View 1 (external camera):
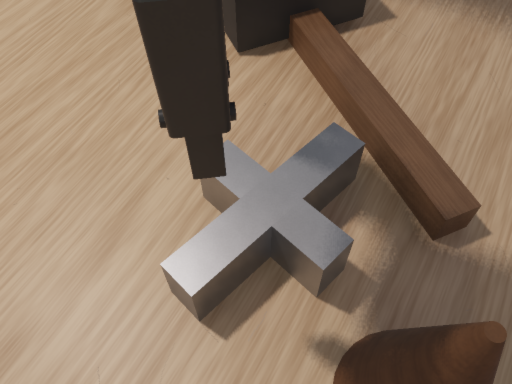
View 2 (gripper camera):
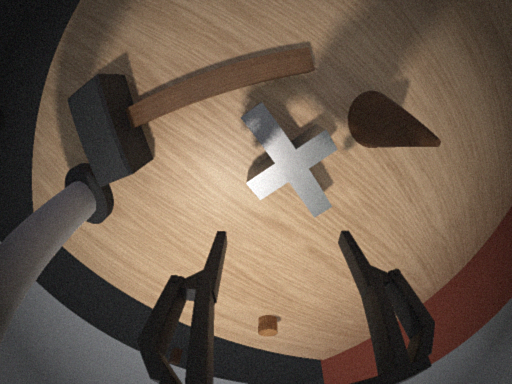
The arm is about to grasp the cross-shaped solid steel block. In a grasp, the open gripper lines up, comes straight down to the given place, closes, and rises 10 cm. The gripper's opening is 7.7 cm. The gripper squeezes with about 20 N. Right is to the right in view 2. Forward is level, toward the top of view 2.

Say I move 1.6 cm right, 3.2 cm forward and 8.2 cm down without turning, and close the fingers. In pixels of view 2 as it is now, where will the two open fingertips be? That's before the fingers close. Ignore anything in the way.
(253, 155) and (331, 157)

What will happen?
It's held firmly, and lifts cleanly.

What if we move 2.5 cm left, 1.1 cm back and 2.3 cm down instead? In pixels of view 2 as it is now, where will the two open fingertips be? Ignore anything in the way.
(201, 229) and (297, 231)

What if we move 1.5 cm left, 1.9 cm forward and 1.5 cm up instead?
(195, 227) and (331, 228)

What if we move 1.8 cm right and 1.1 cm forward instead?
(254, 225) and (365, 223)

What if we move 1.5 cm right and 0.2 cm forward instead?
(249, 235) and (358, 233)

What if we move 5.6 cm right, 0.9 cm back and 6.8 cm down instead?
(294, 200) and (364, 200)

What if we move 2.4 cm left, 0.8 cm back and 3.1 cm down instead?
(203, 220) and (297, 221)

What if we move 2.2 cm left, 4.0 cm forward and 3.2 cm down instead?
(199, 165) and (306, 165)

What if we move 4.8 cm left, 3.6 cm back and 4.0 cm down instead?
(186, 239) and (267, 241)
